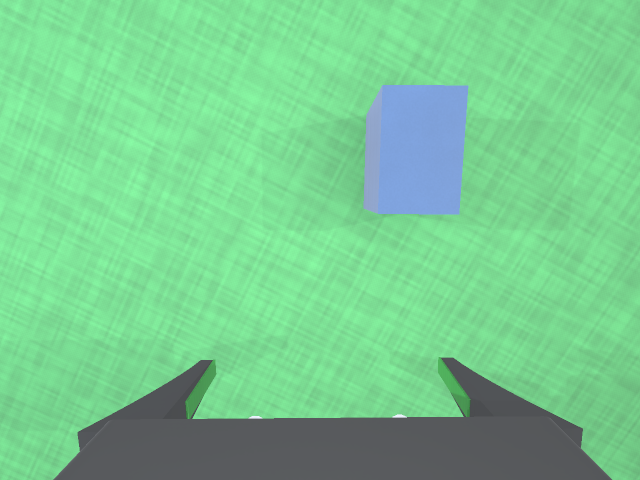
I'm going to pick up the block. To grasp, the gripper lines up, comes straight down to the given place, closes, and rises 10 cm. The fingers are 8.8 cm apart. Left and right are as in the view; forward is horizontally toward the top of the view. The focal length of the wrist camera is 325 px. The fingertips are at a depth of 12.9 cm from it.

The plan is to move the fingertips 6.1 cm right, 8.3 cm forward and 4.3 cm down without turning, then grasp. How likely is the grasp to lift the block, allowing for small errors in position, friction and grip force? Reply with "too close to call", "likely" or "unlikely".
likely
